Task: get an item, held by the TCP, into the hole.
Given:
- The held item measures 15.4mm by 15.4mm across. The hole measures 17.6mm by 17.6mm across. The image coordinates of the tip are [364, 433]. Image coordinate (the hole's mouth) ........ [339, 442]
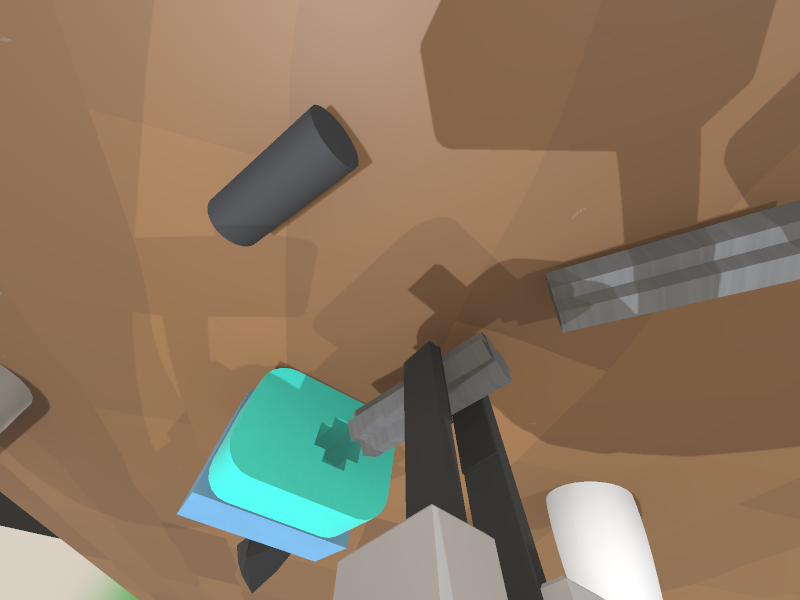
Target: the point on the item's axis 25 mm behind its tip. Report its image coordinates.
[421, 400]
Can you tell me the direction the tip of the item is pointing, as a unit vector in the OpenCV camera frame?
[-0.76, 0.56, 0.33]
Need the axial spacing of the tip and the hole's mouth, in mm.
11.9 mm
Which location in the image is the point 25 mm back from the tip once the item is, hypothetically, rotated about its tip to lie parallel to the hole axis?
[405, 401]
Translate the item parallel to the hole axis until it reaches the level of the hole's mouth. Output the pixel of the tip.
[348, 446]
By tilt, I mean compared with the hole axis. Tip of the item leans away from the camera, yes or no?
No
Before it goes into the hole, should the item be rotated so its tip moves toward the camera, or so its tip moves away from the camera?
It should be rotated so its tip moves away from the camera.
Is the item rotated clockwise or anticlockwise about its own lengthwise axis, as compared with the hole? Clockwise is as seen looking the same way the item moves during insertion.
Anticlockwise
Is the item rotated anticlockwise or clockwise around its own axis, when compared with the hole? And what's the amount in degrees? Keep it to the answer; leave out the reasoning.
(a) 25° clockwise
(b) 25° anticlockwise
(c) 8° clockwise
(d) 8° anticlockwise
b
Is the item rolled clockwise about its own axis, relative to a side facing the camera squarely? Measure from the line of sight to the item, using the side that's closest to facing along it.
Yes
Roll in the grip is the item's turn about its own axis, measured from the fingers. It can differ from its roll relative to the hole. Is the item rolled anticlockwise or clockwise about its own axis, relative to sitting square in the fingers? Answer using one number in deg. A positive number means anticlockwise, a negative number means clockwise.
26
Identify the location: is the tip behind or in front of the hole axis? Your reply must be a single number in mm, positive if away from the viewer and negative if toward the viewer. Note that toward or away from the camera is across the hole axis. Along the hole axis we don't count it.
2.0
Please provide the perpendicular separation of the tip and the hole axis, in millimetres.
3.7 mm
